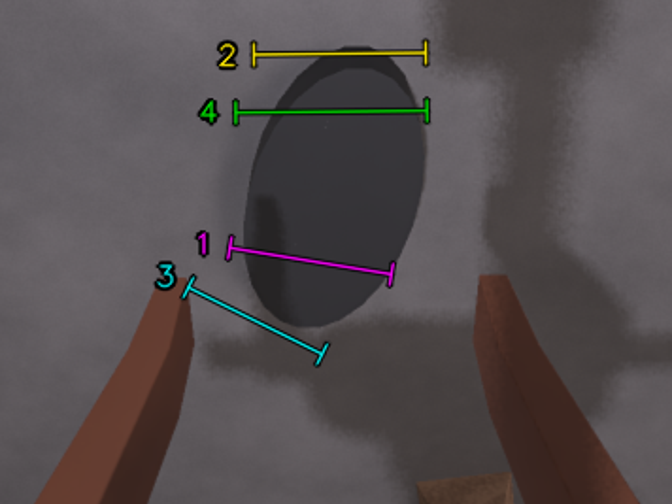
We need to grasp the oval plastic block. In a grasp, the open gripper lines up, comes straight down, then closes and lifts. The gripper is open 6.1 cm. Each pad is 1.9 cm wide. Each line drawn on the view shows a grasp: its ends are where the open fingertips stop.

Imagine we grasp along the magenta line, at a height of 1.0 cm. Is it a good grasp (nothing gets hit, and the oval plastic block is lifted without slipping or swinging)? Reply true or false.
true
